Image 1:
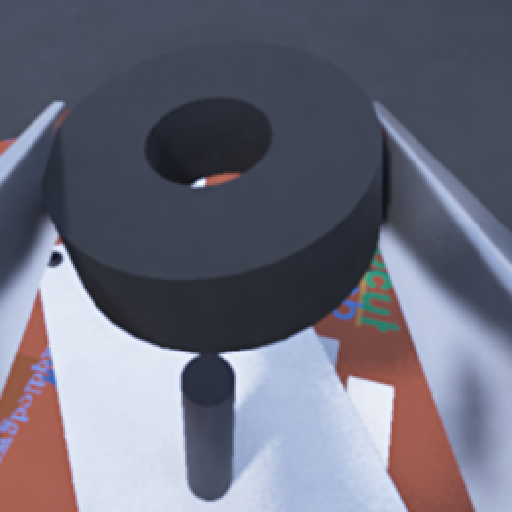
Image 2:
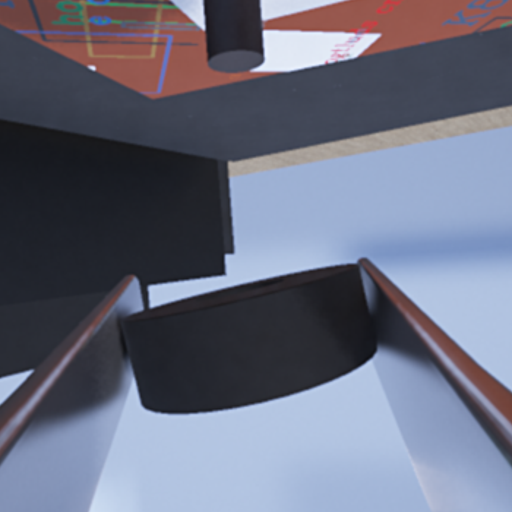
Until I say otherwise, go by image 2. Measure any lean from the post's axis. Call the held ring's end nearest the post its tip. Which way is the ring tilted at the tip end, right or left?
Left

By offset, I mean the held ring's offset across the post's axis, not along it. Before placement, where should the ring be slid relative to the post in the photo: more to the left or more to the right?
It should be slid more to the right.

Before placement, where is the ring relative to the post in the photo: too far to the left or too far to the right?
It's too far to the left.

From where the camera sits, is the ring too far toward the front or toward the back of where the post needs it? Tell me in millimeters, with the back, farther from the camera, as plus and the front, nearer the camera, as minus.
+3.1 mm

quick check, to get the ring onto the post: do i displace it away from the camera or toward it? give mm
toward the camera, 3.1 mm

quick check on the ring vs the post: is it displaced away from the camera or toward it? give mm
away from the camera, 3.1 mm
